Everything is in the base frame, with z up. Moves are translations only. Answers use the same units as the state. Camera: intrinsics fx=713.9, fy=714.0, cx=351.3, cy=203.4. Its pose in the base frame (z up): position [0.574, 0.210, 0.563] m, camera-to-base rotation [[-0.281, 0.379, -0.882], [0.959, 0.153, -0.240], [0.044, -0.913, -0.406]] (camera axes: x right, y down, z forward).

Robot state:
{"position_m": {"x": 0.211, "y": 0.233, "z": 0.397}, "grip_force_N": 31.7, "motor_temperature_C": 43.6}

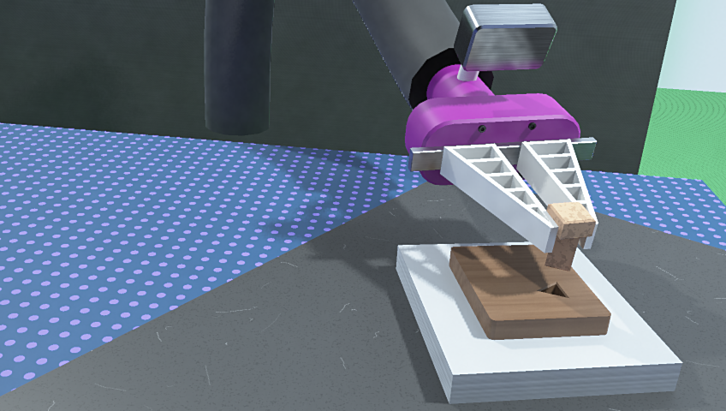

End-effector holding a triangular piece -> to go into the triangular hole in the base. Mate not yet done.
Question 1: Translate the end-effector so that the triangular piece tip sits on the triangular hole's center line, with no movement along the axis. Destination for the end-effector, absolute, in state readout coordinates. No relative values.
{"x": 0.214, "y": 0.234, "z": 0.397}
